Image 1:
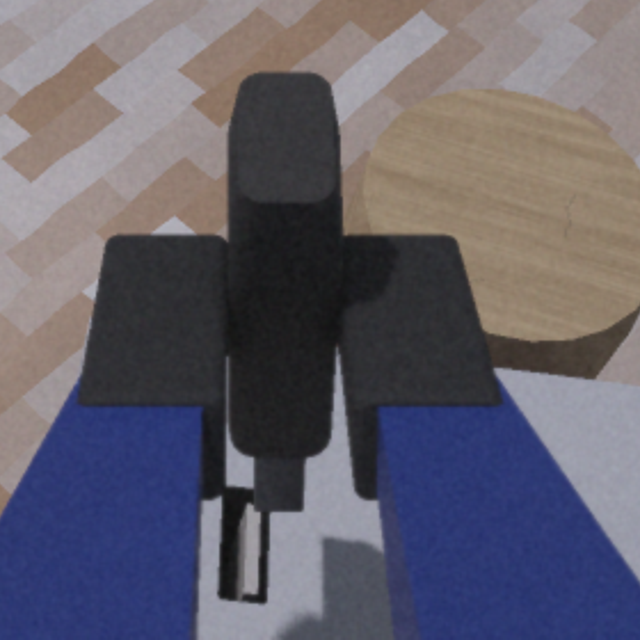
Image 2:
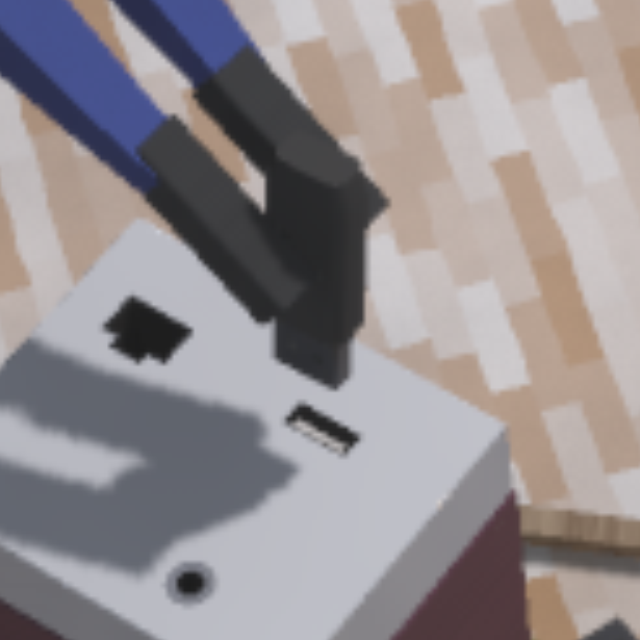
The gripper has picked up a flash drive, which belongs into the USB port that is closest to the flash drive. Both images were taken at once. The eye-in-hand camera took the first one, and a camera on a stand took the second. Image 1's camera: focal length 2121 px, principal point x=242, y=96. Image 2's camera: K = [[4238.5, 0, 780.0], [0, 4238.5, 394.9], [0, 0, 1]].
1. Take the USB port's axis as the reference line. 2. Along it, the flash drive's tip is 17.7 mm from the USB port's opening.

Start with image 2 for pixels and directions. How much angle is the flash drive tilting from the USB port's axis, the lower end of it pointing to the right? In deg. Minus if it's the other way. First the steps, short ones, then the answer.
Lower end at x=312, y=367
30 mm back along its center line: x=315, y=236
If it were straight, that would be at x=295, y=257
The difference has a component of 24.0 px to the right
At about 6.62 px/mm, that's 24.0 / 6.62 = 3.6 mm
Its top leans asin(3.6 / 30) = 7° that way, so its lower end points to the left
So: -7
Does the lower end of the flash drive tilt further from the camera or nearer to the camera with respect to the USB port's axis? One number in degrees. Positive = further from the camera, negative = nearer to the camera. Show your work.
If it were straight, the flash drive would be seen about 34° from end-on
It's seen about 42° from end-on
Its top leans 42 - 34 = 8° further from the camera, so its lower end points nearer to the camera
So: -8
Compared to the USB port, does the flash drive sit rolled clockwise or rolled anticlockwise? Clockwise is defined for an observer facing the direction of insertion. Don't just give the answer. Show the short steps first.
Across its lower end, its midline runs from x=281, y=351 to x=343, y=384
Matched to the USB port, that would run from x=281, y=350 to x=343, y=385
So it's rolled about 2° anticlockwise
So: Anticlockwise
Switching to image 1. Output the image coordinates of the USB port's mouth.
x=244, y=543
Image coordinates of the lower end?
x=277, y=454
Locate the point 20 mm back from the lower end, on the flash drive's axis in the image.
x=280, y=334
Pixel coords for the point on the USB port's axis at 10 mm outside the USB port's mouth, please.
x=263, y=494
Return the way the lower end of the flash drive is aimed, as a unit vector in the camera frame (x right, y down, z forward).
[0.00, 0.64, 0.77]
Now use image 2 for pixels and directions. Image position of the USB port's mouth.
x=322, y=429
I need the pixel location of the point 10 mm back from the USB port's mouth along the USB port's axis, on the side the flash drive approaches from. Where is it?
x=316, y=395
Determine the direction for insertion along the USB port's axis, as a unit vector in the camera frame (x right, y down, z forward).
[0.00, 0.55, 0.83]
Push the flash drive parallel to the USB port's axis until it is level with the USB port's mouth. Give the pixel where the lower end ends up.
x=322, y=429
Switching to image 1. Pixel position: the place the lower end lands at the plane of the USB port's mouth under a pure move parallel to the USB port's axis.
x=244, y=544
